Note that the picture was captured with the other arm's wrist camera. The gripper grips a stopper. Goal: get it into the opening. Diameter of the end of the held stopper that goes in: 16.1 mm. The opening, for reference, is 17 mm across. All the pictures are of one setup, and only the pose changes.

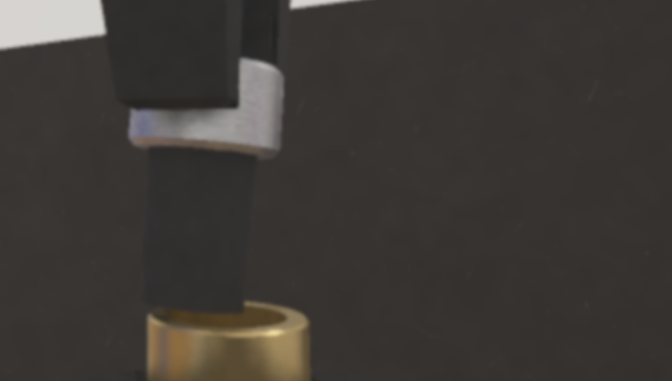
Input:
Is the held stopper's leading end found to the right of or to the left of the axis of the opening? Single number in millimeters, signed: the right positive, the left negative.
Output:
-5.0
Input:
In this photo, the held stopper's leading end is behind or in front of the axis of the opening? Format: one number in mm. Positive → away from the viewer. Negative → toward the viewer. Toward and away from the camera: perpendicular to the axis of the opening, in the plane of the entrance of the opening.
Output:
1.3
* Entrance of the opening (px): [226, 315]

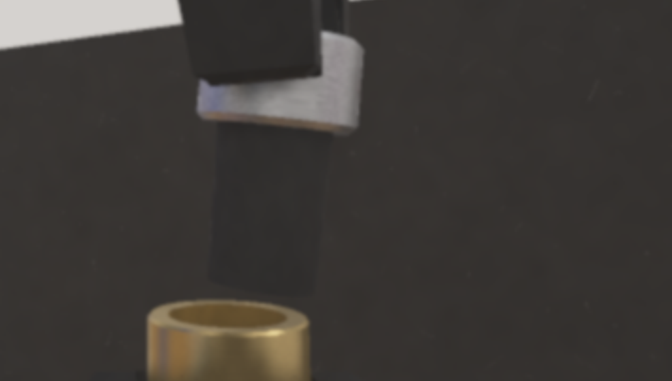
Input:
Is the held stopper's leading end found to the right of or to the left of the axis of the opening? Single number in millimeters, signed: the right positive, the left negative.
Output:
4.8
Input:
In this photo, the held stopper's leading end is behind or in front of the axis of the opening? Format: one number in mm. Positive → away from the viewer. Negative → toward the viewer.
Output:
-1.5
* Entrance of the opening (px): [226, 315]

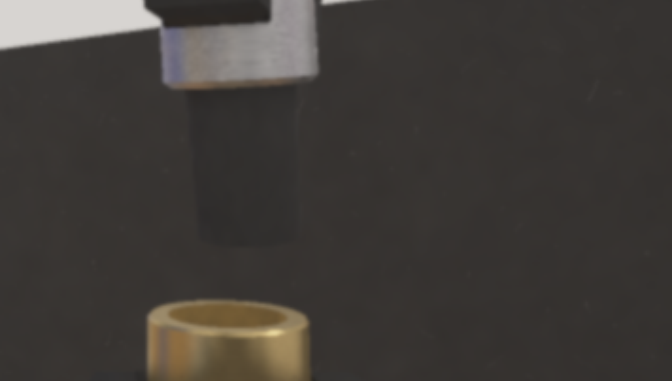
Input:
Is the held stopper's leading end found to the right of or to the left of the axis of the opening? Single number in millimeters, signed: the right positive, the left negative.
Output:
3.4
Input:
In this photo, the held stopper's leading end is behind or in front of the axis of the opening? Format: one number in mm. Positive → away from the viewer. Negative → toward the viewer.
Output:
2.9
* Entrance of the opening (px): [226, 315]

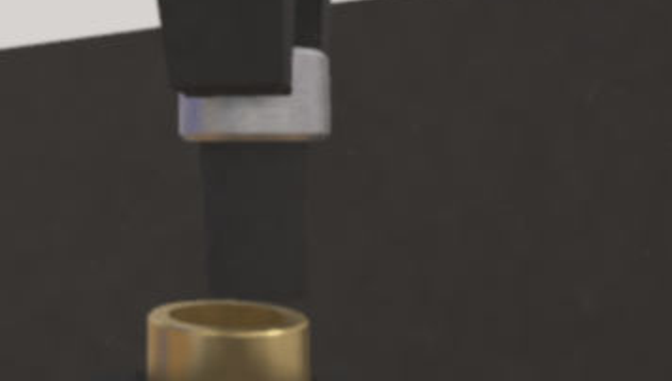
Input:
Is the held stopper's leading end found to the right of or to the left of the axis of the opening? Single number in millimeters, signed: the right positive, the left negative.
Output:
4.4
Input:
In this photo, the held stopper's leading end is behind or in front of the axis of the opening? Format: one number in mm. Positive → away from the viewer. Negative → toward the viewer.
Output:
4.9
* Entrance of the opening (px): [226, 315]

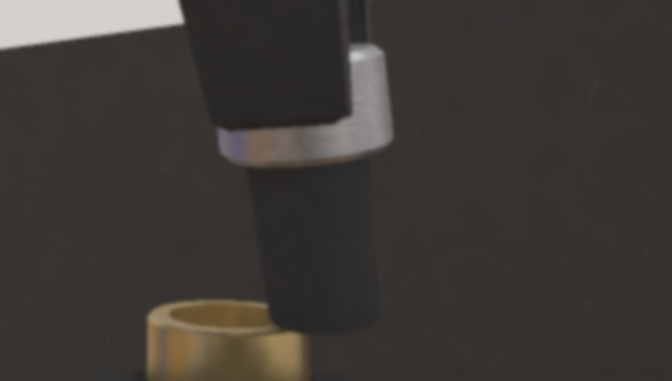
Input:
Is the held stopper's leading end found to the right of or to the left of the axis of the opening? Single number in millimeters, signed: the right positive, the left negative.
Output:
13.4
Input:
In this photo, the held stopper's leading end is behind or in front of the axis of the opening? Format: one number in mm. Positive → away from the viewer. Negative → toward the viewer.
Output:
-4.2
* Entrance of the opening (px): [226, 315]
